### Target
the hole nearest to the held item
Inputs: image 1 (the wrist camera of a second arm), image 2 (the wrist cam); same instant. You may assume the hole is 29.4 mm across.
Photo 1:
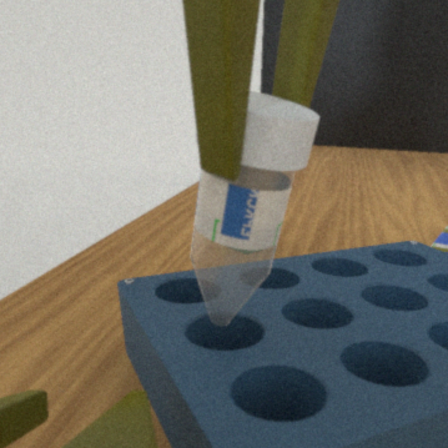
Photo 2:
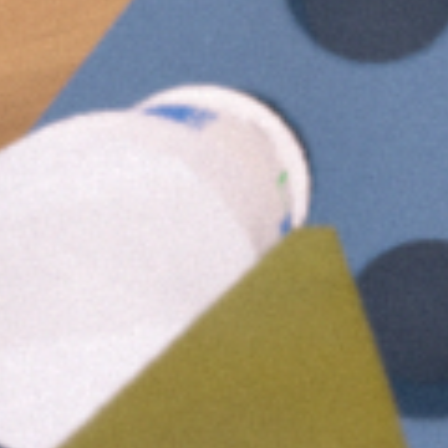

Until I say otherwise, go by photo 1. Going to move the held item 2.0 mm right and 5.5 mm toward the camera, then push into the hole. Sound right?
Not yet. Swing the held item's tail end 9° left and 8° away from the camera, pivoting on its tip. Then make that move, and push it straight in.
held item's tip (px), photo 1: (219, 320)
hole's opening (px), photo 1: (225, 329)
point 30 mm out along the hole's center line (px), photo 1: (225, 251)
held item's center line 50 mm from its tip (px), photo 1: (244, 192)
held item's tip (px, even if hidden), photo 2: (240, 151)
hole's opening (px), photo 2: (217, 180)
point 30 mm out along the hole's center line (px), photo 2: (175, 184)
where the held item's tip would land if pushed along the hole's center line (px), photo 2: (241, 151)
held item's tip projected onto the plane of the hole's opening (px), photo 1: (219, 322)

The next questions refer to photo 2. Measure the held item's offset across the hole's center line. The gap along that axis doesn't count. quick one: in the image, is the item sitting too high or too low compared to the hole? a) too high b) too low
a

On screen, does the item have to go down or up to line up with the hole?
Down

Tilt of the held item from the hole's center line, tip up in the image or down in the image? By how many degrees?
up, 12°
